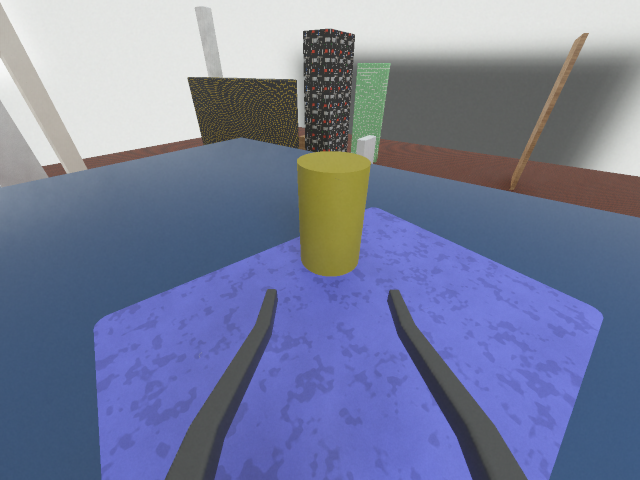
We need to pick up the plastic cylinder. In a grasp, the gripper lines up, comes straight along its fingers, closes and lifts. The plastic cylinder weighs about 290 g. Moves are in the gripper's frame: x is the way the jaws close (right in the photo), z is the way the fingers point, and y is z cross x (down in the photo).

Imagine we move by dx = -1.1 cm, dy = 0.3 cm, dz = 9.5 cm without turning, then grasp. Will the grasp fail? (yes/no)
yes

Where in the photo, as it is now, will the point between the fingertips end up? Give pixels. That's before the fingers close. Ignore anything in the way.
(316, 222)

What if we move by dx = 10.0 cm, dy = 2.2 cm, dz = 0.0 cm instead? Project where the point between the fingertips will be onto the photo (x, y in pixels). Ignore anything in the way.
(480, 318)

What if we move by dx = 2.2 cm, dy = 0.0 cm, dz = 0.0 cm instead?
(369, 295)

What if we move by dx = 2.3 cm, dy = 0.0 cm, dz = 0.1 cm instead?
(369, 294)

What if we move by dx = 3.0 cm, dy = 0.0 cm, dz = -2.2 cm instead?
(390, 325)
